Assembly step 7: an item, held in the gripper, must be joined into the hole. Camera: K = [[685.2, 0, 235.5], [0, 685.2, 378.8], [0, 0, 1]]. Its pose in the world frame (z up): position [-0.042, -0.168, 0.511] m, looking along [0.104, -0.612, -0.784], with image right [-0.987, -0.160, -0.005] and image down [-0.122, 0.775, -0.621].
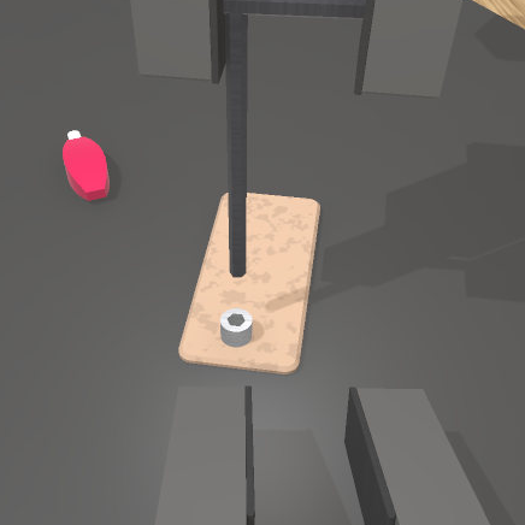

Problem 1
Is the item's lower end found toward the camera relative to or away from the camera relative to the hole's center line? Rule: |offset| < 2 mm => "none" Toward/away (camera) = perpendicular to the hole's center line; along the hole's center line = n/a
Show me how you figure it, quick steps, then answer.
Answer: Leading end at (237, 273), hole at (236, 319)
Gap along the axis ≈ 10.4 mm
Pushed straight in, it lands at (237, 303)
Its miss has a component of 16.4 px away from the camera
Scale that way ≈ 2.87 px/mm
Offset = 16.4 / 2.87 = 5.7 mm
Answer: away

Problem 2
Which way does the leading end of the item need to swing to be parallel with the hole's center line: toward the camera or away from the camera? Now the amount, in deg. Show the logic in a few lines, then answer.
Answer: If it were straight, the item would be seen about 47° from end-on
It's seen about 47° from end-on
Its top leans 47 - 47 = 0°
Answer: 0°

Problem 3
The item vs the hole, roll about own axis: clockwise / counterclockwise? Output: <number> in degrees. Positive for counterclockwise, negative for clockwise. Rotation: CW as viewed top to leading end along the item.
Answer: 3

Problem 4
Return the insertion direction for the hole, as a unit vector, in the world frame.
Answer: [0.00, 0.00, -1.00]

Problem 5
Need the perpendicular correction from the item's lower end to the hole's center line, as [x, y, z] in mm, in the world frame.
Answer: [-0.5, 5.7, 0.0]

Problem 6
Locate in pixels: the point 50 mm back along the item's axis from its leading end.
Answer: (236, 73)

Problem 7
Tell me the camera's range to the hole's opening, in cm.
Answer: 17.2 cm

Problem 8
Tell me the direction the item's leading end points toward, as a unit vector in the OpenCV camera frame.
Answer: [0.01, 0.62, 0.78]

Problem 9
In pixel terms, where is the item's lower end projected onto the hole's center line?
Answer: (235, 289)

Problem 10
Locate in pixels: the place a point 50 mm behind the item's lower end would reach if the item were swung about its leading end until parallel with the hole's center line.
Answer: (236, 73)

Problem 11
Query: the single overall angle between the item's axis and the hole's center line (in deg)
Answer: 0°
